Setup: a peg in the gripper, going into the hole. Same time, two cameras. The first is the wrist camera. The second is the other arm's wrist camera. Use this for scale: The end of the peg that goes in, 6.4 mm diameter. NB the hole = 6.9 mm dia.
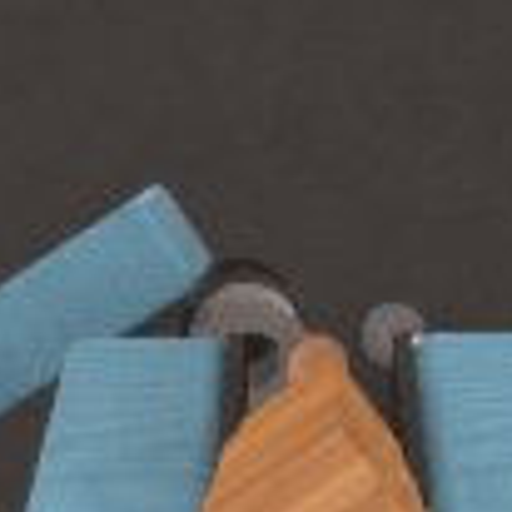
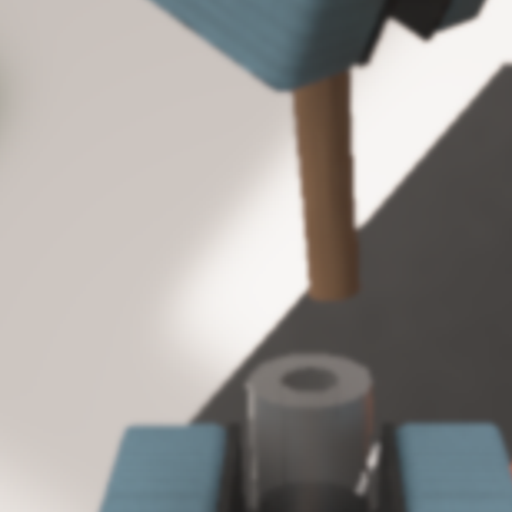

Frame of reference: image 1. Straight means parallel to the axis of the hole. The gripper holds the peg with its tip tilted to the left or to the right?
The tip is tilted to the right.
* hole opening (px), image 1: (252, 360)
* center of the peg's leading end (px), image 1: (318, 363)
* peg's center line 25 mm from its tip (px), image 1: (318, 403)
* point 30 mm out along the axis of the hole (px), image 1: (265, 411)
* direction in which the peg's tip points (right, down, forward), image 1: [-0.03, -0.18, 0.98]
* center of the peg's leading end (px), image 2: (333, 290)
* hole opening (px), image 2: (309, 379)
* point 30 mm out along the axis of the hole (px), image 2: (307, 108)
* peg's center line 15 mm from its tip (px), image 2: (326, 163)
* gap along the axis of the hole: 8.8 mm
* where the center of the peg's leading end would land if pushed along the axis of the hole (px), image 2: (333, 356)
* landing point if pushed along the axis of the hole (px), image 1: (311, 351)
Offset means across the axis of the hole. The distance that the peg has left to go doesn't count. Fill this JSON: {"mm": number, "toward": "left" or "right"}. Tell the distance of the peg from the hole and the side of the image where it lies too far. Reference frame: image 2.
{"mm": 2.9, "toward": "right"}
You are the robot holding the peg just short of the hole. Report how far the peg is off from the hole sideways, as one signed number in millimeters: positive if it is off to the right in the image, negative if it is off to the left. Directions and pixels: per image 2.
+2.9 mm
